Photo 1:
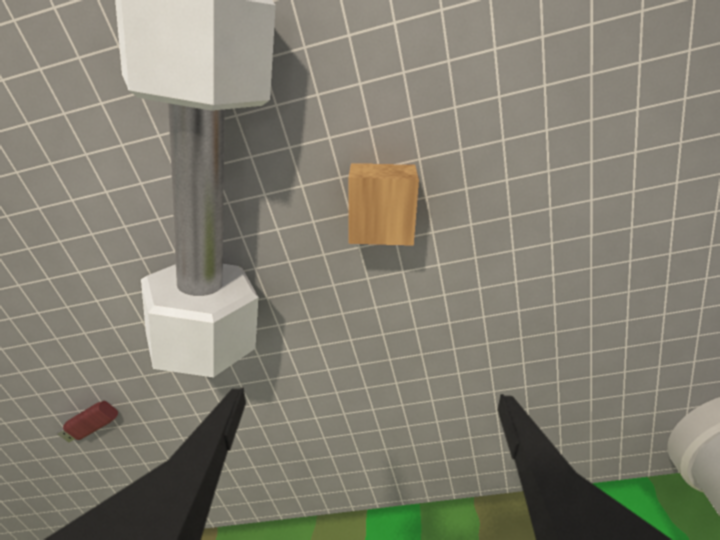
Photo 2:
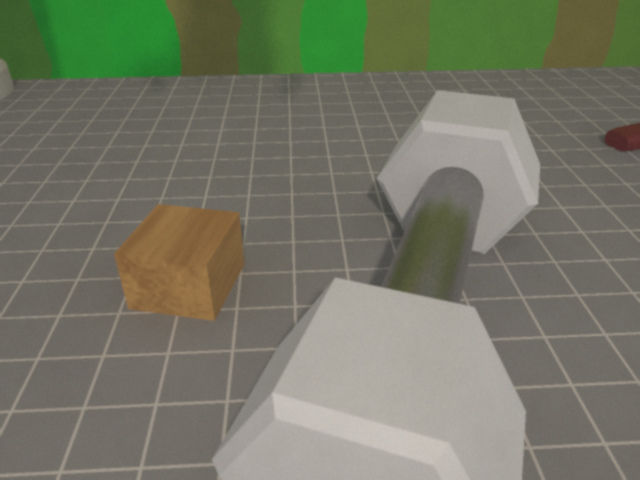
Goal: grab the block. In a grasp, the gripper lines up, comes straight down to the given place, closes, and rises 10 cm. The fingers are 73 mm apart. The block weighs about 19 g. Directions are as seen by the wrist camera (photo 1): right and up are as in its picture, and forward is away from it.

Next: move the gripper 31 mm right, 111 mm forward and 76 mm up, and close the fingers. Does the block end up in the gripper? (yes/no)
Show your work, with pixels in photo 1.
Open fingertips: (356, 196) and (494, 198)
Their height above the table: 9 mm
Way in: a finger hits the block at (354, 202).
Answer: no

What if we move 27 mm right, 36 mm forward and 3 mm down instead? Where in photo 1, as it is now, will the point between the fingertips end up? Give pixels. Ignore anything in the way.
(441, 380)

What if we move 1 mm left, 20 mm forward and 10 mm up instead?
(366, 350)

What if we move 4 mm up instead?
(370, 383)

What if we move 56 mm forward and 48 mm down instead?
(367, 476)
